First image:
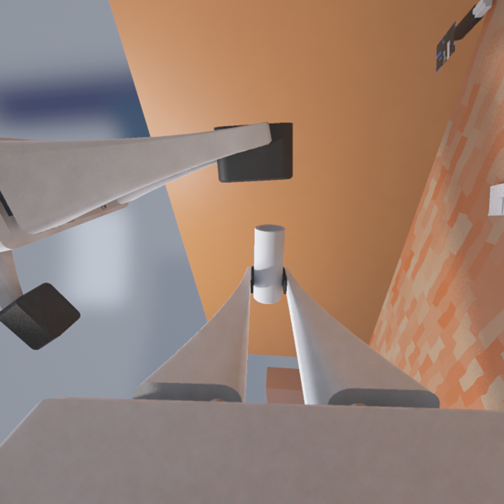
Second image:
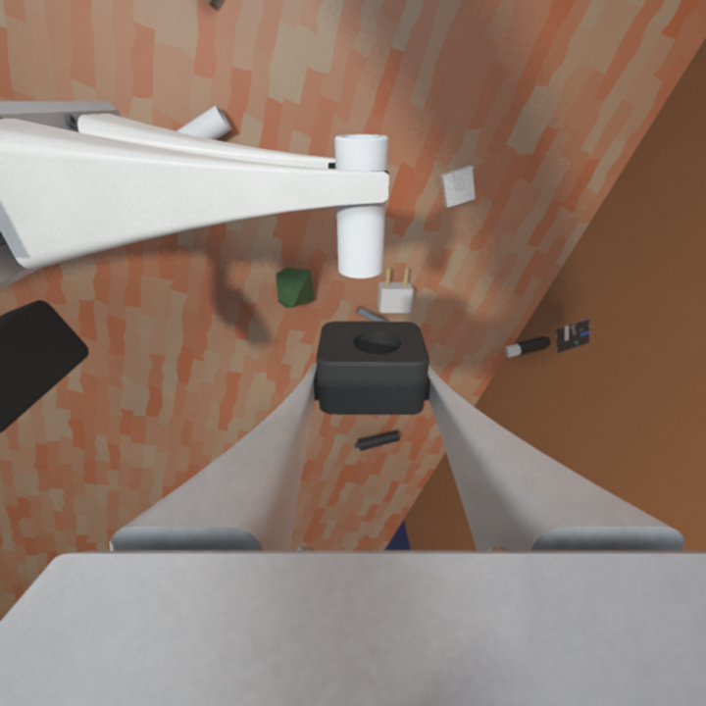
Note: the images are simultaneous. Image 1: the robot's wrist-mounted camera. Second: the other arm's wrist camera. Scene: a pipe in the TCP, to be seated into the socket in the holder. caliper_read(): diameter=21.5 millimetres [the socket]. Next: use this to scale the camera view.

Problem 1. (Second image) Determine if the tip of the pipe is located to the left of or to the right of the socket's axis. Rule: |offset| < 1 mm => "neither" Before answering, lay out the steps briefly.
Tip at (360, 269), socket at (377, 342)
Gap along the axis ≈ 30.3 mm
Pushed straight in, it lands at (360, 332)
Its miss has a component of 17.5 px to the left
Scale that way ≈ 2.18 px/mm
Offset = 17.5 / 2.18 = 8.0 mm
=> left
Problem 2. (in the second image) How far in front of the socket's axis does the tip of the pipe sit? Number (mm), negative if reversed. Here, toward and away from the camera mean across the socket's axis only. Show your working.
The second image: tip at (360, 269), socket at (377, 342)
The first image: tip at (270, 228), socket at (252, 177)
Let g be the gap along the axis, d the offset away from the second image's camera, and s the offset to the right in the second image
s ≈ -8.1 mm
In the second image it looks 30.9 mm out along the axis: 0.88 g + 0.48 d + 0.01 s = 30.9
In the first image it looks 9.5 mm across the axis (right is positive): 1.0 d - 0.01 s = 9.5
Solving: g = 30.1 mm, d = 9.4 mm
=> -9.4
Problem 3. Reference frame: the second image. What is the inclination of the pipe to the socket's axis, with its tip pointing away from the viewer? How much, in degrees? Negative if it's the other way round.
4
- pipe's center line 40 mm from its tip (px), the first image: (267, 285)
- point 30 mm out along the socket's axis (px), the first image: (254, 225)
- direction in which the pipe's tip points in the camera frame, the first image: [0.01, -0.94, -0.34]
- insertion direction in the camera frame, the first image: [-0.05, -0.94, -0.34]
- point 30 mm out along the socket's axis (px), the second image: (379, 277)
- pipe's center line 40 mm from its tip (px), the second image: (361, 165)
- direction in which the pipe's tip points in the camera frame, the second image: [0.00, 0.82, 0.57]
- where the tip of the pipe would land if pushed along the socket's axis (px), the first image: (268, 177)
